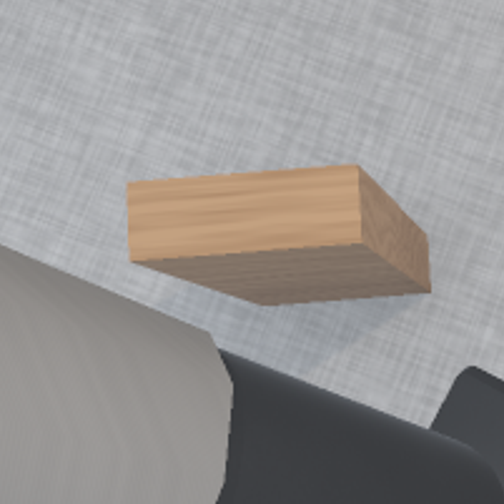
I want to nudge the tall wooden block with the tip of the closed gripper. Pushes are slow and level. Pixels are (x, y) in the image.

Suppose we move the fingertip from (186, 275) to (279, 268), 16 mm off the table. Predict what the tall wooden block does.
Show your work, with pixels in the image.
In the image, it goes mostly right.
The center of mass is at (302, 246). Projected to the push's height, it's at (332, 263).
The push's line passes through the center of mass.
Pushing right, through the center of mass, slides it with almost no turn.
Answer: It slides along with almost no turn.
